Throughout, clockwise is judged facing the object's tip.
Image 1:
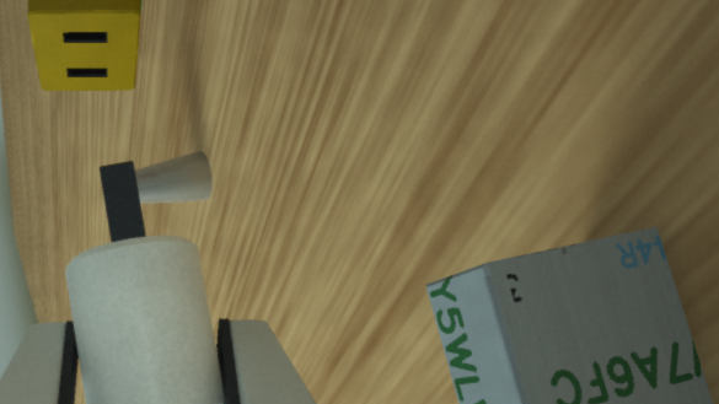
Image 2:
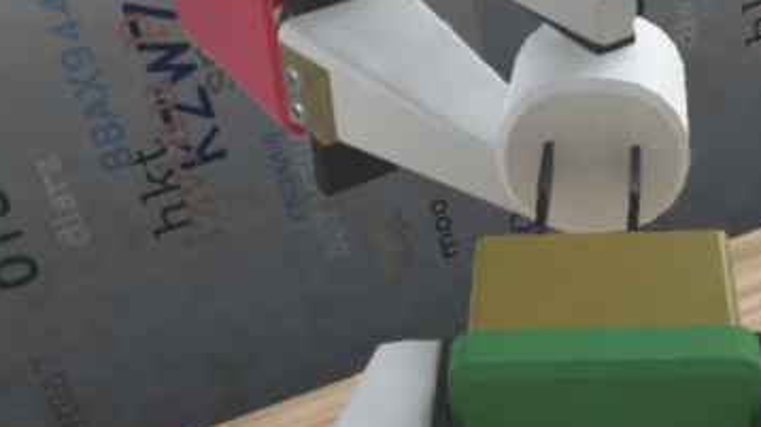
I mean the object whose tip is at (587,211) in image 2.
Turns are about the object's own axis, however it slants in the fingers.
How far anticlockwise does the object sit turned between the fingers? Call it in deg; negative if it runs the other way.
+0.2
